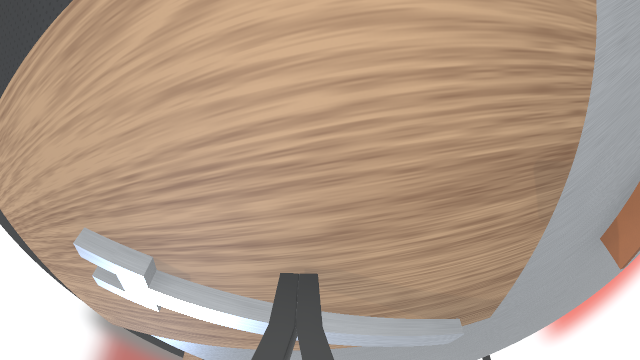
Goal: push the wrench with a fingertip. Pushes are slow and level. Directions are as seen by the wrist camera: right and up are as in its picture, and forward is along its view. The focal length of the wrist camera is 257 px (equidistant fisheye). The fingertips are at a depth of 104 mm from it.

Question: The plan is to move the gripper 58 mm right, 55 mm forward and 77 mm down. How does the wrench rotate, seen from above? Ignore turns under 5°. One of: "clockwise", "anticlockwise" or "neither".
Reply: clockwise
